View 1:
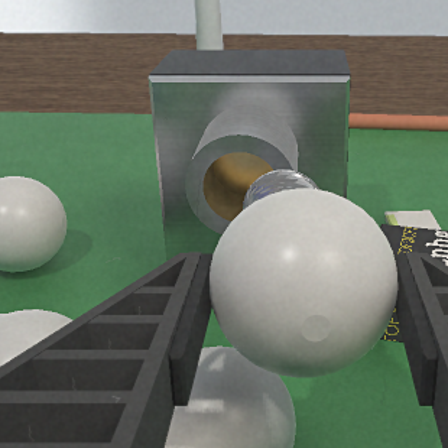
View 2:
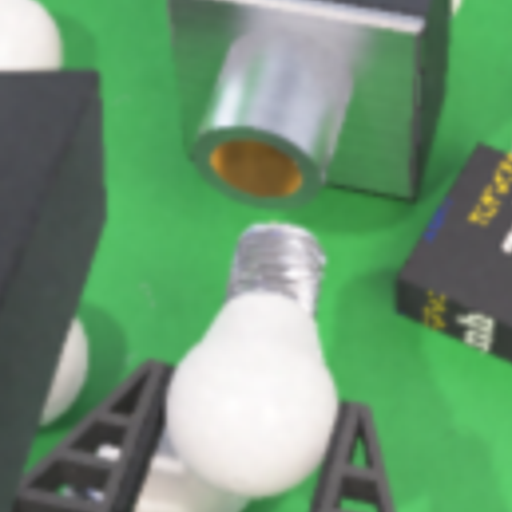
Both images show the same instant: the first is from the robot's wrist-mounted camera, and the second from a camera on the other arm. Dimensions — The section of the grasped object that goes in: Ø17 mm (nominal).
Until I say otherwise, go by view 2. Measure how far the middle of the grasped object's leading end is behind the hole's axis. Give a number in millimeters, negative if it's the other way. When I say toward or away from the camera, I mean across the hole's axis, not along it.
-6

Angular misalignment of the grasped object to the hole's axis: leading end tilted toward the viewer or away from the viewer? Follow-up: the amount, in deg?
6° away

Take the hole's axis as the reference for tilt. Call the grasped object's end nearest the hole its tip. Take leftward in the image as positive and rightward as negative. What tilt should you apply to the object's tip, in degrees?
-6°

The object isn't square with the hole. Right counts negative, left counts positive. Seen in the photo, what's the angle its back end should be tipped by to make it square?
6°

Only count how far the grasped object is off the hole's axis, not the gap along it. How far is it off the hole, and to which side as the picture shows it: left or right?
9 mm to the right

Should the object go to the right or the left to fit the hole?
It should go to the left.
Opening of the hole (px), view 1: x=241, y=188
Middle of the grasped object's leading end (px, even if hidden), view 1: x=282, y=207
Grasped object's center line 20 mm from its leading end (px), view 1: x=293, y=244
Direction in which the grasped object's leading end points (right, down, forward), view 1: [-0.12, -0.36, 0.92]
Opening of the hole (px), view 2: x=256, y=168
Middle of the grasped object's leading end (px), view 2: x=281, y=250
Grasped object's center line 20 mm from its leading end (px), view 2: x=265, y=337
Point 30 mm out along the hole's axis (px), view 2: x=212, y=294
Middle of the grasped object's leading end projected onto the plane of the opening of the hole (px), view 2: x=308, y=166
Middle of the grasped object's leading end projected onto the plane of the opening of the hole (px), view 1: x=285, y=172
